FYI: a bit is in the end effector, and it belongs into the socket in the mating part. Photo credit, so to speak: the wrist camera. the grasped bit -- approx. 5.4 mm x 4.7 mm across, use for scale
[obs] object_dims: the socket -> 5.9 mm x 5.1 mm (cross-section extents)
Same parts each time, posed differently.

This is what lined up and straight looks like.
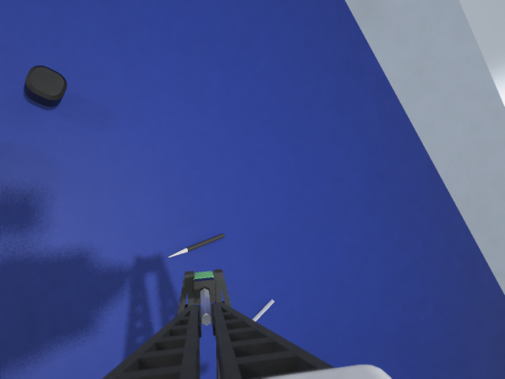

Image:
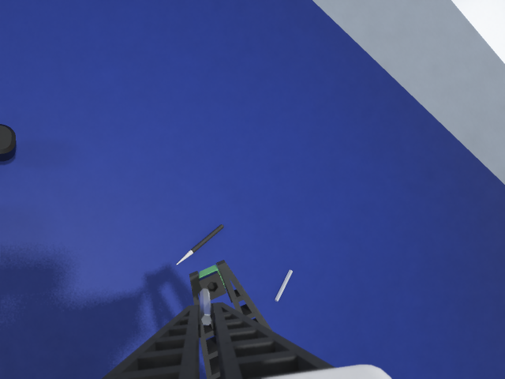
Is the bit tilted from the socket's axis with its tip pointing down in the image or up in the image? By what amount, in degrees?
0.0°
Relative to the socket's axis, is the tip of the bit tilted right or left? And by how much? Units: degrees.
0.0°
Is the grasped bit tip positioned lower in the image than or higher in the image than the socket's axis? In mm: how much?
lower, 2.9 mm
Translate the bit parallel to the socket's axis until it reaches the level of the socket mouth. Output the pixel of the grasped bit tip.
[204, 292]
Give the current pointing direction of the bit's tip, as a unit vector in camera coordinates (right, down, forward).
[-0.15, 0.02, 0.99]
